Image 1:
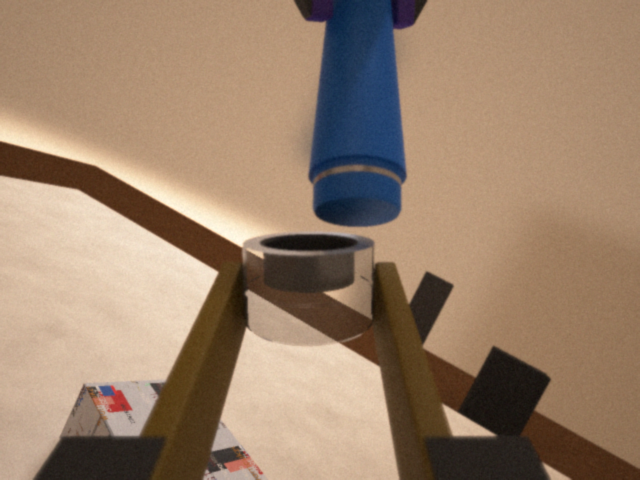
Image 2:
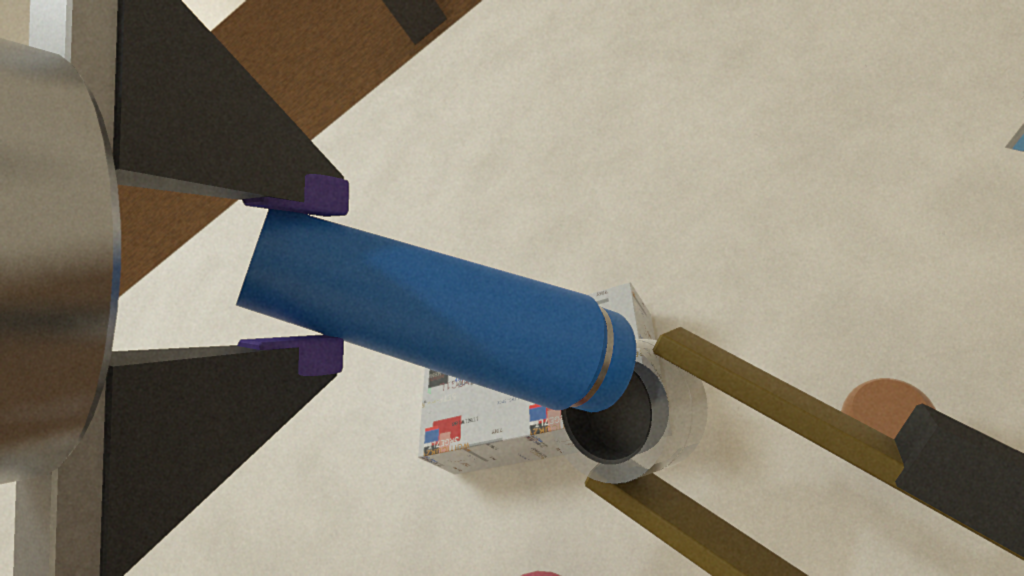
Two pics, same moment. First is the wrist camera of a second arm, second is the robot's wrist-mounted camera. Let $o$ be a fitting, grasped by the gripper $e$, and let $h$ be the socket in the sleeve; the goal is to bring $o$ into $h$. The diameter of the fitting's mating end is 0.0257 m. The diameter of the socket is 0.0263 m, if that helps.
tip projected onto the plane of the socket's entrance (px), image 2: (620, 361)
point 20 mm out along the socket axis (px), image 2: (558, 416)
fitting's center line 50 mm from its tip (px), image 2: (419, 305)
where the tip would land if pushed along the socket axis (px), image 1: (356, 240)
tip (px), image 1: (356, 213)

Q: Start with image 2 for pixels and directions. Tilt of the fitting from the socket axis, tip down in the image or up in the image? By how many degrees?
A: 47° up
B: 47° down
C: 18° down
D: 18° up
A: C

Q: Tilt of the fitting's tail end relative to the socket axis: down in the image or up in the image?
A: up
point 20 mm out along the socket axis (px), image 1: (308, 171)
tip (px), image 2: (604, 362)

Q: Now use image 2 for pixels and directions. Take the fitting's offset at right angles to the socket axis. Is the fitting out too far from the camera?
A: No

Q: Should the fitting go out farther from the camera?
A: Yes
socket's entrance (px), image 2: (603, 409)
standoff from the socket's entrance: 8 mm
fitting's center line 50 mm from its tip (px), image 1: (358, 69)

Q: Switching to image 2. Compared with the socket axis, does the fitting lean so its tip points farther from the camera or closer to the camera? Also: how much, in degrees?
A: closer, 20°

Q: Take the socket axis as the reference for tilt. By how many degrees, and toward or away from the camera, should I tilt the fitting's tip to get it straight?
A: 20 degrees, away from the camera.
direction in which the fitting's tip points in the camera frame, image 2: [0.87, 0.30, 0.40]
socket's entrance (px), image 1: (309, 241)

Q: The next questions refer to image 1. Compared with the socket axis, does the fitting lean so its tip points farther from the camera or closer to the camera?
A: closer
